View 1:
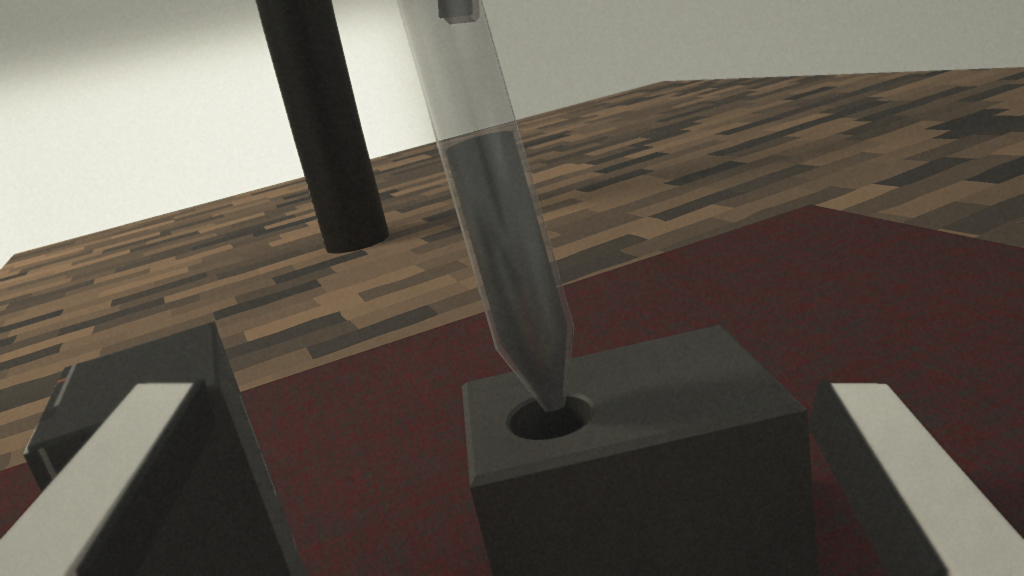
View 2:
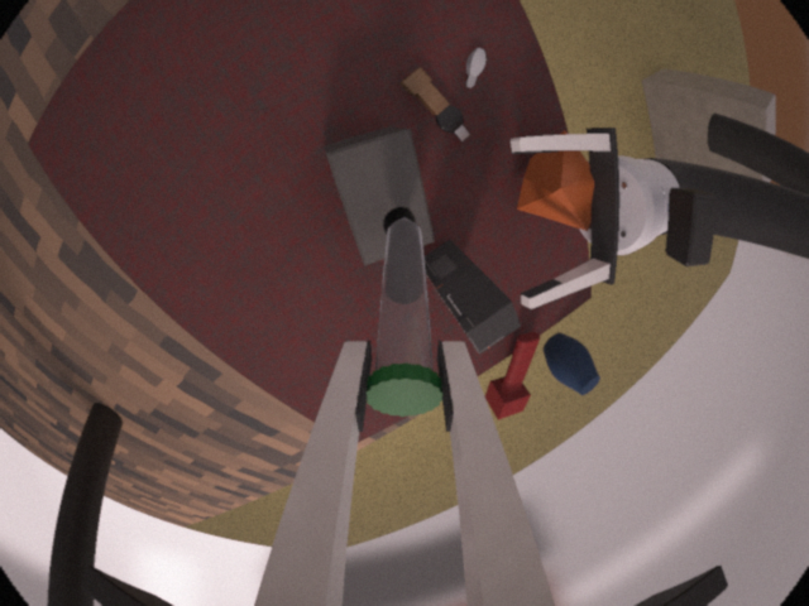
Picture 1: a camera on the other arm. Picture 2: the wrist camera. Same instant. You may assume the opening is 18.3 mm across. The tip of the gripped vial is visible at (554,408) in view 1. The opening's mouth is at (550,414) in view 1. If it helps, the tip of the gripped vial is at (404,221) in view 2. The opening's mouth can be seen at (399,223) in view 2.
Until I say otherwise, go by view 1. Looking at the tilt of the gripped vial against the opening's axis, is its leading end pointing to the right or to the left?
right
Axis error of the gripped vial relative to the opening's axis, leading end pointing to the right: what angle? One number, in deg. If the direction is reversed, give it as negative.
4
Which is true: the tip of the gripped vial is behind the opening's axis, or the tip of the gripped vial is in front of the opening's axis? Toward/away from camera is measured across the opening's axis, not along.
in front
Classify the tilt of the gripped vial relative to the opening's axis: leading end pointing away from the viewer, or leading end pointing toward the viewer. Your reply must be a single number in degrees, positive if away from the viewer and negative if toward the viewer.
-17
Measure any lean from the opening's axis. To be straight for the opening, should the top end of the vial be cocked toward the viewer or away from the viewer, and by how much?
Toward the viewer, 17°
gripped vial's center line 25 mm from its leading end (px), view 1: (522,295)
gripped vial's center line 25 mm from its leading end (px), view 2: (404,244)
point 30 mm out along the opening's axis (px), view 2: (416,243)
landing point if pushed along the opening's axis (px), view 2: (403,220)
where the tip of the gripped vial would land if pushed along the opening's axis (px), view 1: (556,418)
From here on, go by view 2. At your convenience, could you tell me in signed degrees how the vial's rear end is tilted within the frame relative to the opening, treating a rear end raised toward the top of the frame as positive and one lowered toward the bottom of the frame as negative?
-7°
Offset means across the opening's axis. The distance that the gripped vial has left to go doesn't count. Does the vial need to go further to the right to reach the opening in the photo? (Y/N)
N
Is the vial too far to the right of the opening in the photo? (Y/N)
Y
